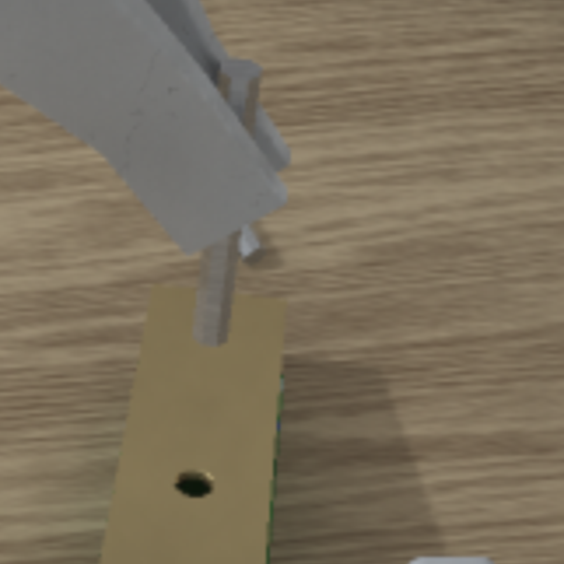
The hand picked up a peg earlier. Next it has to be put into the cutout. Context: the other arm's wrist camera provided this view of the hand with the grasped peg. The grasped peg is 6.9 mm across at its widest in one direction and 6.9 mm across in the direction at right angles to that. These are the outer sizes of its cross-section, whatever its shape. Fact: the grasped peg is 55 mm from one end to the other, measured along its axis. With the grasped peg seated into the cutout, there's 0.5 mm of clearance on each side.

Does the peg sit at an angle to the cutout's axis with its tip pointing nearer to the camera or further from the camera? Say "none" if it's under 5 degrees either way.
none
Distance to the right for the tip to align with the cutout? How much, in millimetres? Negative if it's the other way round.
+0.2
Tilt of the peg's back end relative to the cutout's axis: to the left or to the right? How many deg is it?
0 degrees
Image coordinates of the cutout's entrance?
(194, 483)
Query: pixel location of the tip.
(210, 335)
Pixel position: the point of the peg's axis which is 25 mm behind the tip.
(223, 225)
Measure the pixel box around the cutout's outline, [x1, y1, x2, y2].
[175, 470, 213, 496]
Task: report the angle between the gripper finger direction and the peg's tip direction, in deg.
39
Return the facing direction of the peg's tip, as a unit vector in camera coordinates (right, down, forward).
[-0.07, 0.66, 0.75]
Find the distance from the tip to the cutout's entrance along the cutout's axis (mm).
40.4
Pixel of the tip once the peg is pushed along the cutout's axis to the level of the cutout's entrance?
(193, 483)
